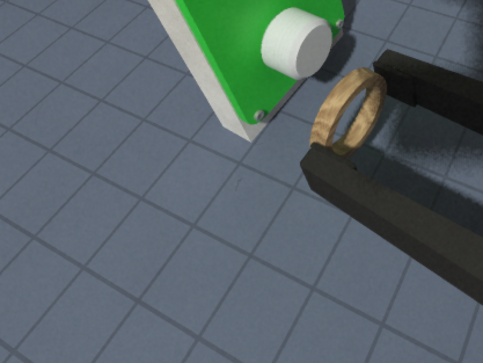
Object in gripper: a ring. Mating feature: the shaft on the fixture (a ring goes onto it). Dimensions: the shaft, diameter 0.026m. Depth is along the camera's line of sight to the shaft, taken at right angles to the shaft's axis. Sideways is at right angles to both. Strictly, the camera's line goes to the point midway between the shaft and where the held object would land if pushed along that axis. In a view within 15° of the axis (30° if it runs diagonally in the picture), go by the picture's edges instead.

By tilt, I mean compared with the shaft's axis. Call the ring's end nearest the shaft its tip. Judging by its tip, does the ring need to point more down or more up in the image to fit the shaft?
down
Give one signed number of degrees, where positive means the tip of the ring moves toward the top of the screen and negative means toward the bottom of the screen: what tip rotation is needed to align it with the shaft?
-5
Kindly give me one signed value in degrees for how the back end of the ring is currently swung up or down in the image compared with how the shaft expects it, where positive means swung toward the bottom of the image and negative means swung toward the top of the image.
+5°
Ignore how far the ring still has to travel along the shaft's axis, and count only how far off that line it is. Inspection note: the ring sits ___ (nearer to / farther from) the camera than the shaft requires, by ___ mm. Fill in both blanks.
Nearer to, 4.0 mm
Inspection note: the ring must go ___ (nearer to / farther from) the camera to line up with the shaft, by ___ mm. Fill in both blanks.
Farther from, 4.0 mm
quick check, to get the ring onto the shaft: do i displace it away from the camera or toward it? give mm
away from the camera, 4.0 mm
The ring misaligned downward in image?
Yes
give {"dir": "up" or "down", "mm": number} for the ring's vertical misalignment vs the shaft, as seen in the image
{"dir": "down", "mm": 15.5}
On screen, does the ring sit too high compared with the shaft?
No
